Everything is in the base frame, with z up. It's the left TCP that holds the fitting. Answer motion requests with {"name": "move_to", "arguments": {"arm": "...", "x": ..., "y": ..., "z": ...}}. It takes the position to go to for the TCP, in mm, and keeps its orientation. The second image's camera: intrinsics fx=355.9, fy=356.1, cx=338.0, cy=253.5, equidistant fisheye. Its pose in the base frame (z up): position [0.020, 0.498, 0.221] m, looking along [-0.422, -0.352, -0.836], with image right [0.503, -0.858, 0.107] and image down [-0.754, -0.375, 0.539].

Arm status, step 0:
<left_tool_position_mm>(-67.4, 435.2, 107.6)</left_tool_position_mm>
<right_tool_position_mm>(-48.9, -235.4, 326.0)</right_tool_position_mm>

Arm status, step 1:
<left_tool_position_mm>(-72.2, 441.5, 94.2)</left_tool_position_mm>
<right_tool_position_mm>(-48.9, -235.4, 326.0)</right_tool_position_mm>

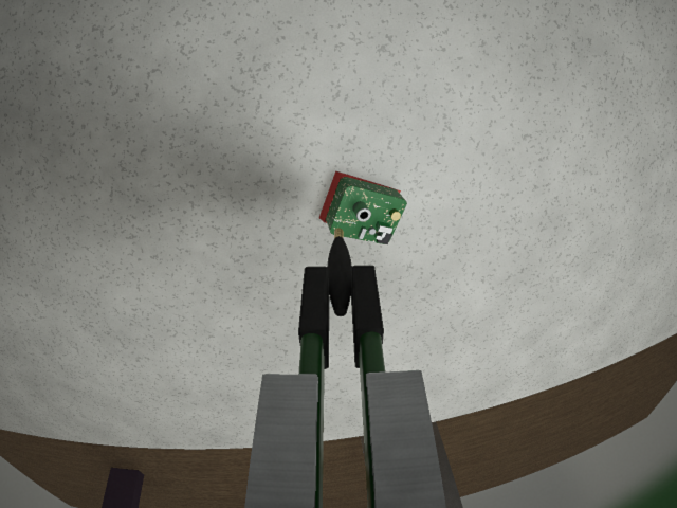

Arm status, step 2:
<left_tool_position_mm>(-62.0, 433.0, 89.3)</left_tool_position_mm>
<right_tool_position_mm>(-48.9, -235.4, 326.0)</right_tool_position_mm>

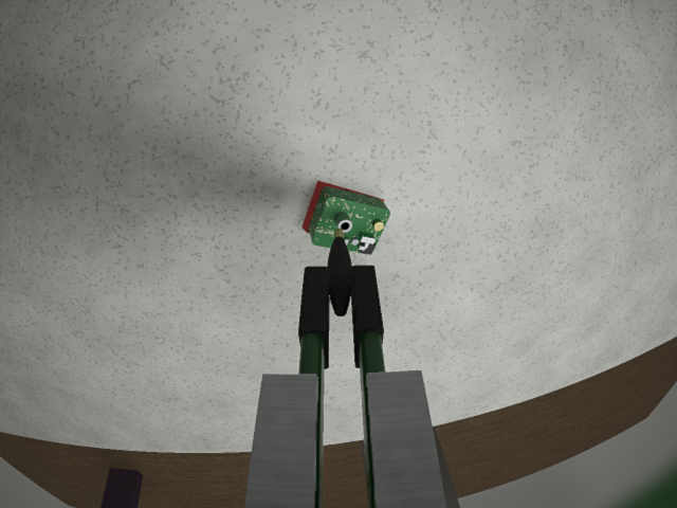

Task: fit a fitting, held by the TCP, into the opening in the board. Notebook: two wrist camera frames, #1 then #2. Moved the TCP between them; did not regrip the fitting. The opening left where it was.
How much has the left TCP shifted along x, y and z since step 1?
(10.2, -8.5, -4.9)
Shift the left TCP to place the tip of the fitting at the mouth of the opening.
{"name": "move_to", "arguments": {"arm": "left", "x": -61.0, "y": 427.7, "z": 80.0}}
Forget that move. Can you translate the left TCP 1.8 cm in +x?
{"name": "move_to", "arguments": {"arm": "left", "x": -44.0, "y": 433.0, "z": 89.3}}
